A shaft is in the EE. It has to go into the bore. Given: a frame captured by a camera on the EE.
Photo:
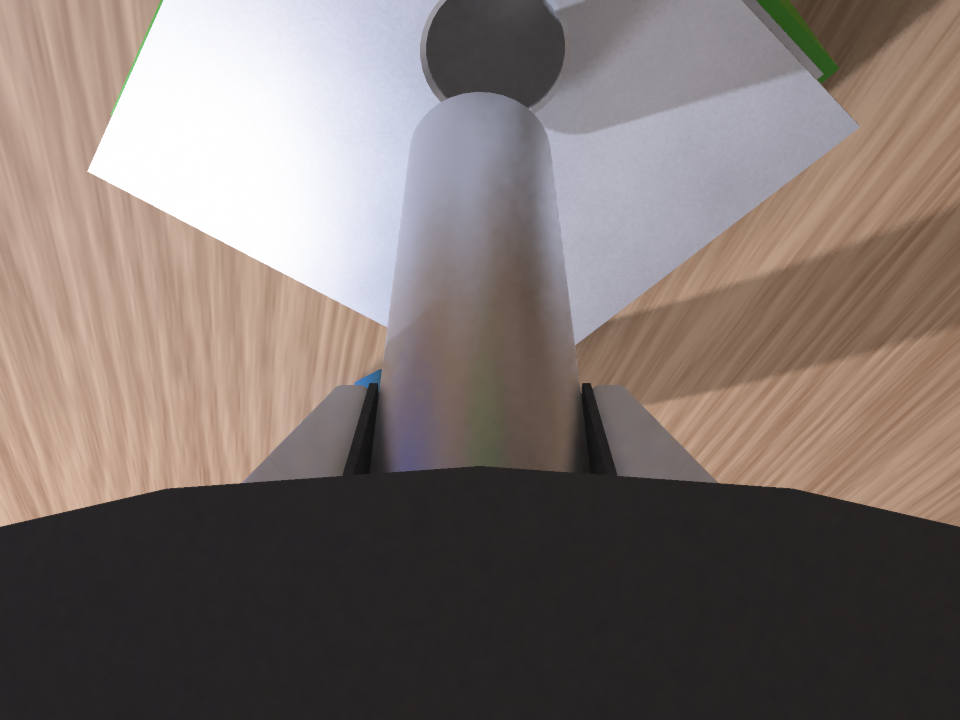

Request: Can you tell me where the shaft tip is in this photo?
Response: [479, 159]
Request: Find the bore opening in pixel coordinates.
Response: [495, 55]
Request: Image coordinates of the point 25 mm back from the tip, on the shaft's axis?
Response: [479, 241]
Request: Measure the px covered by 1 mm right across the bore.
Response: 5.0
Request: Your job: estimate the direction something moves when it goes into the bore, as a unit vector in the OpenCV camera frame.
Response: [0.00, -0.74, 0.67]
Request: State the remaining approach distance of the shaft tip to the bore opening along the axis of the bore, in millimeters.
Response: 20 mm
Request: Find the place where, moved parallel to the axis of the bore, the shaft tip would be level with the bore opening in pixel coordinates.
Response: [479, 106]
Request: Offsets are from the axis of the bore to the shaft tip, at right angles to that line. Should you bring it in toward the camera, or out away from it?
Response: In toward the camera
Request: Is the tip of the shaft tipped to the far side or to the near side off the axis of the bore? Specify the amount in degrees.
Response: 0°
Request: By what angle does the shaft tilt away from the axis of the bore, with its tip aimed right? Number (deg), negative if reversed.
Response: 0
